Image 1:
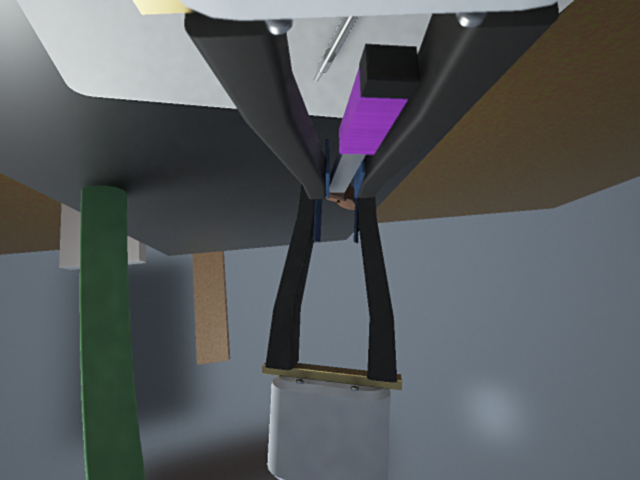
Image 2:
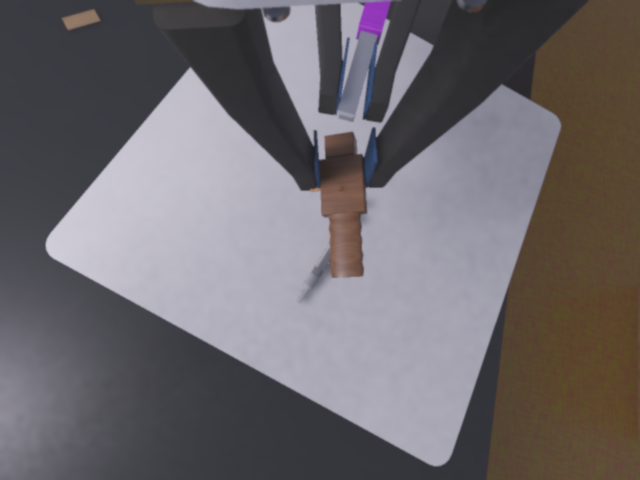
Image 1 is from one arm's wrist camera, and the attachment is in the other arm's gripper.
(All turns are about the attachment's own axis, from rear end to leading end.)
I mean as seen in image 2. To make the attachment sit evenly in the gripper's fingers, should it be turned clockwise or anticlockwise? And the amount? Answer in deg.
14° clockwise
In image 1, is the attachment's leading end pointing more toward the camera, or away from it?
Toward
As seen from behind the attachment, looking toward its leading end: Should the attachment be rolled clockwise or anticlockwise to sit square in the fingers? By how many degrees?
14° clockwise
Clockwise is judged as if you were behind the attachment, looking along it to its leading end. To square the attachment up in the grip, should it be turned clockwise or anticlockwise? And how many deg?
14° clockwise
